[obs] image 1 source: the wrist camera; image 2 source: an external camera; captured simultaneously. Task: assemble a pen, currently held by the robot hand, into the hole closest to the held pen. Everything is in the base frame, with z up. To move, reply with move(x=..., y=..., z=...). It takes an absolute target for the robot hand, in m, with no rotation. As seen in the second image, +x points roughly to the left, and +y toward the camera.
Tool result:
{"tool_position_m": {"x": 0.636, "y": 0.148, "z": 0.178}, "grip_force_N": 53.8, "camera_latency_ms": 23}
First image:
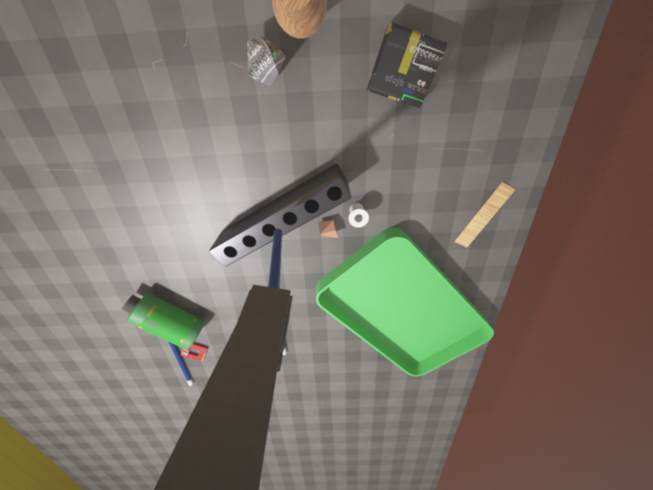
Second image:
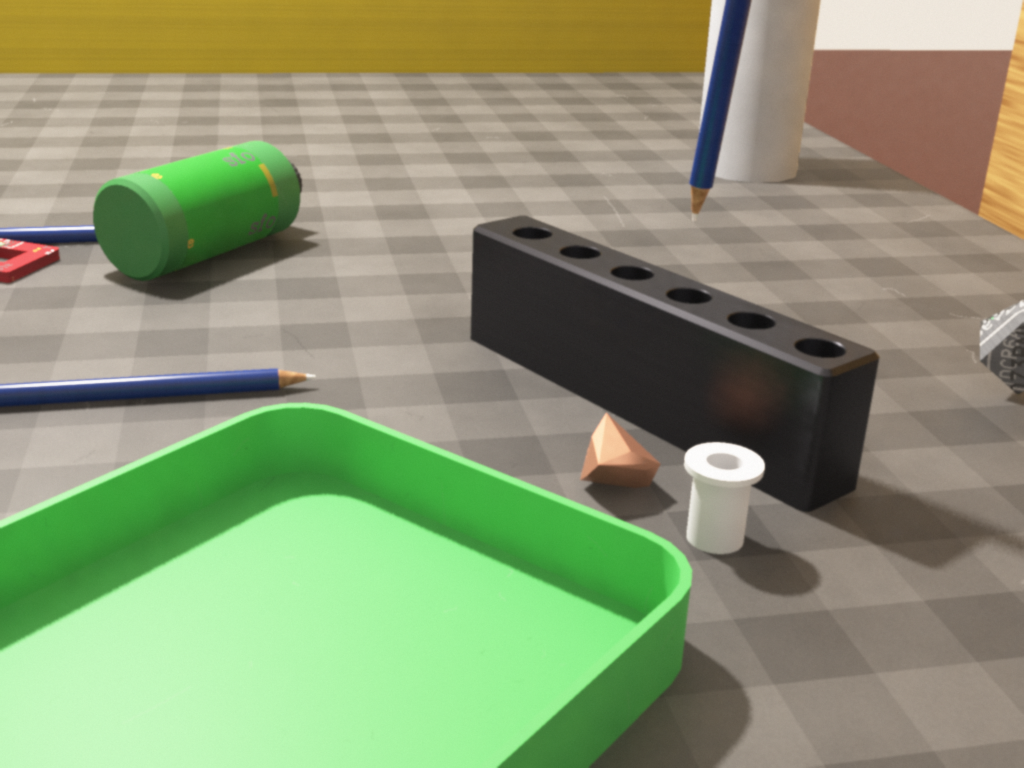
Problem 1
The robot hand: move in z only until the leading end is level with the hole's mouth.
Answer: move(x=0.636, y=0.148, z=0.157)
